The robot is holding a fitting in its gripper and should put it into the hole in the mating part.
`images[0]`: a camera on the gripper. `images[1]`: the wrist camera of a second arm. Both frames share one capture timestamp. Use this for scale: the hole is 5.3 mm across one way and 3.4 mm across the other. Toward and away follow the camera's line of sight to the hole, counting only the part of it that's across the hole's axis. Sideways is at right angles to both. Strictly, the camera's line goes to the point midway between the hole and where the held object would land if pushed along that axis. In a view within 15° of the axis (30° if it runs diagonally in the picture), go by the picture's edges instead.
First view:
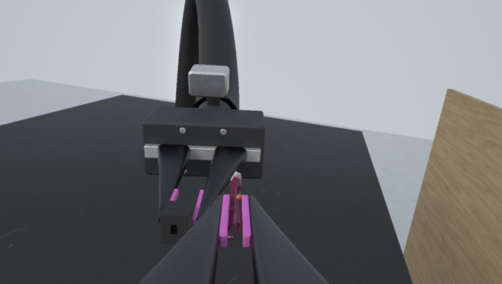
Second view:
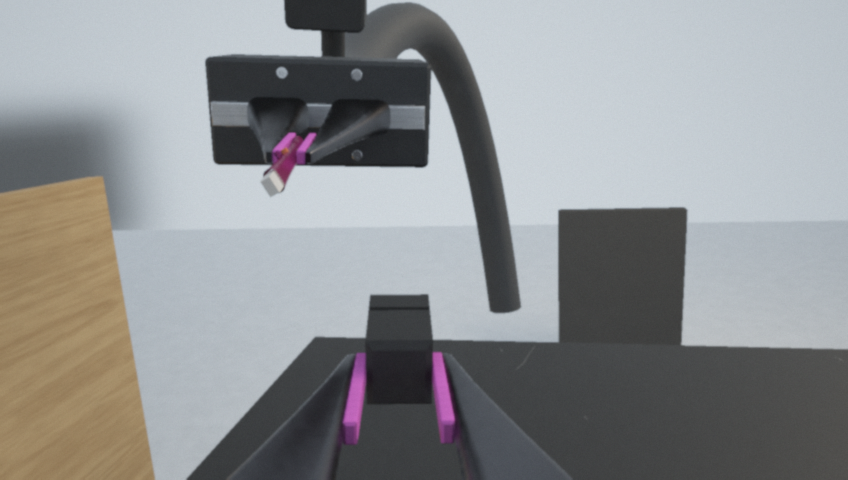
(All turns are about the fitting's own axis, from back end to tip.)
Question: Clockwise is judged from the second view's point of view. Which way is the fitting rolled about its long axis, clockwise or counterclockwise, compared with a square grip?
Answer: counterclockwise
